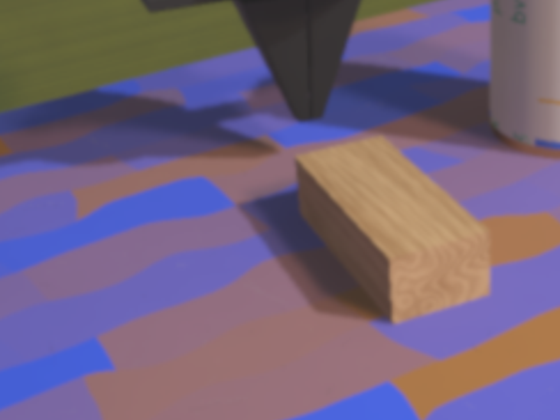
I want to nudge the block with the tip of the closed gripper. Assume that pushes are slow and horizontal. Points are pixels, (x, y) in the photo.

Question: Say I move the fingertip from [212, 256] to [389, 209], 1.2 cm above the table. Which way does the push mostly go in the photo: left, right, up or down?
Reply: right

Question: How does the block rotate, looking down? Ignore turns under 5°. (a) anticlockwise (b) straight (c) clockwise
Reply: c
